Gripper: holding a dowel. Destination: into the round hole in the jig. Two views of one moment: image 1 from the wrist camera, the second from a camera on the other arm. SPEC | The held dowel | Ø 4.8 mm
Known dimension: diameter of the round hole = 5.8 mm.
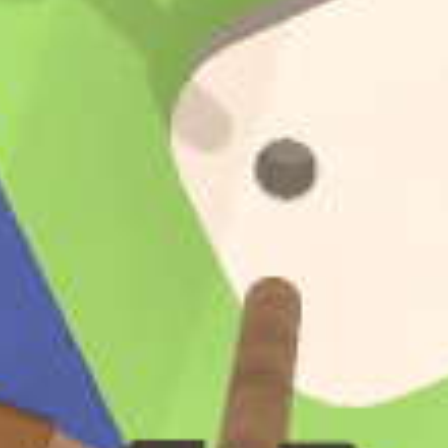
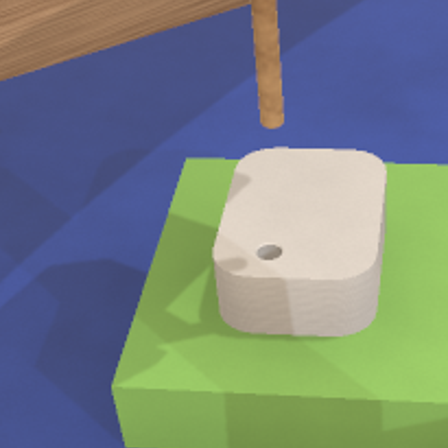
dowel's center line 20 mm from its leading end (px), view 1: [261, 379]
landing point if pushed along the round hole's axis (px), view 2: [281, 254]
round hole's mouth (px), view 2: [269, 251]
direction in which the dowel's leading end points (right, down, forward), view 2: [0.05, 0.68, 0.73]
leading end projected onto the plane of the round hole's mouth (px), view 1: [288, 203]
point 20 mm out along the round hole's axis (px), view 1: [277, 223]
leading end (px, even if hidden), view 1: [273, 303]
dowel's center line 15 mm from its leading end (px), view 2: [267, 54]
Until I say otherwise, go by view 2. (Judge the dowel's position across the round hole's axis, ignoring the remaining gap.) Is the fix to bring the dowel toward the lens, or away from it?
Away from the lens, 1.7 mm.
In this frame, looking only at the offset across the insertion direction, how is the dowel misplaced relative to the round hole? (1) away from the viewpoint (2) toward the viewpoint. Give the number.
2
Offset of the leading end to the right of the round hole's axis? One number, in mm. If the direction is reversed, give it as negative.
+2.8
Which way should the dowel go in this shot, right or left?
It should go left.
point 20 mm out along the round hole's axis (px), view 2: [263, 175]
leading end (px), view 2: [272, 123]
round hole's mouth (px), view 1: [285, 169]
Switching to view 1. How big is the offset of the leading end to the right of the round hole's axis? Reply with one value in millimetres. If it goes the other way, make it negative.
+0.2
